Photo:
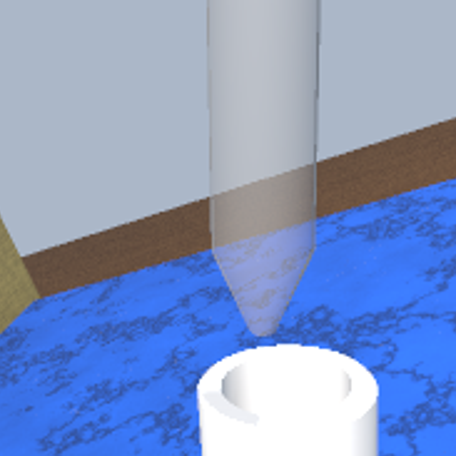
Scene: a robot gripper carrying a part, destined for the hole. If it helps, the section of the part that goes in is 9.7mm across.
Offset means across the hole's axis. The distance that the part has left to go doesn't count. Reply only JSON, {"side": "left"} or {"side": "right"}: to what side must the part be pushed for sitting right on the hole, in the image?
{"side": "right"}

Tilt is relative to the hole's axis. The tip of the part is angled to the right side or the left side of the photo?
It is angled to the left side.

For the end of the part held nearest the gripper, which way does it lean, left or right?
right
